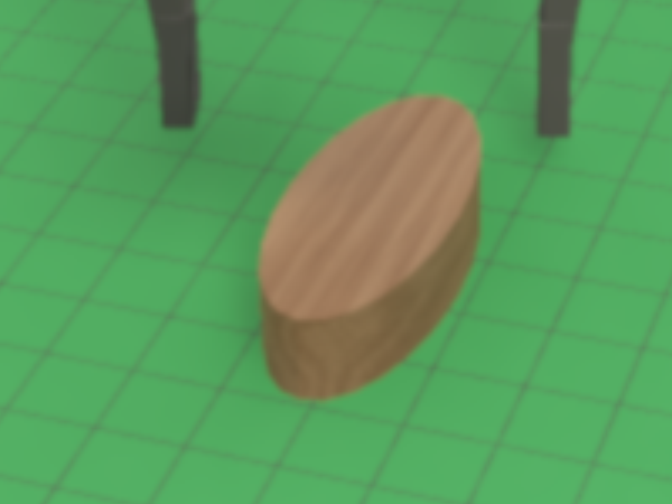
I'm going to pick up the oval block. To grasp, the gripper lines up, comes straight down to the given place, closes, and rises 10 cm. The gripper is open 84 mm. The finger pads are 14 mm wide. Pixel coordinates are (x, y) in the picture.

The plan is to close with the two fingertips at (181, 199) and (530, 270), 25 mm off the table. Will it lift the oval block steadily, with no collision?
No.
